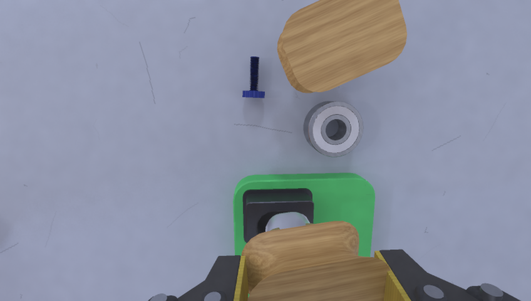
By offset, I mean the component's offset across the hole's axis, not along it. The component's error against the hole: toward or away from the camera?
Toward
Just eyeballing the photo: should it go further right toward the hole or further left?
It should go further left.
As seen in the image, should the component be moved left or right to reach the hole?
Left
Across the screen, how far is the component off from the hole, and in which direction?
3.3 mm to the right
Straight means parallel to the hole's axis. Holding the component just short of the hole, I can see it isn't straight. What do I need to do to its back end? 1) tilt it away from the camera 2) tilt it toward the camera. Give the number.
2
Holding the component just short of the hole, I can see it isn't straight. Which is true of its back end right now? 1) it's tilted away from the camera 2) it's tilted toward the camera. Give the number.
1
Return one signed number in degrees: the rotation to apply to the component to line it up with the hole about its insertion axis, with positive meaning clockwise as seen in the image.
3
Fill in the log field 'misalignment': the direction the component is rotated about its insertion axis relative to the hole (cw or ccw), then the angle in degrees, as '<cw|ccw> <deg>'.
ccw 3
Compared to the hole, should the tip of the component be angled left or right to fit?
Right.
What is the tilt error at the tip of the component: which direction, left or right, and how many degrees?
Left, 5°
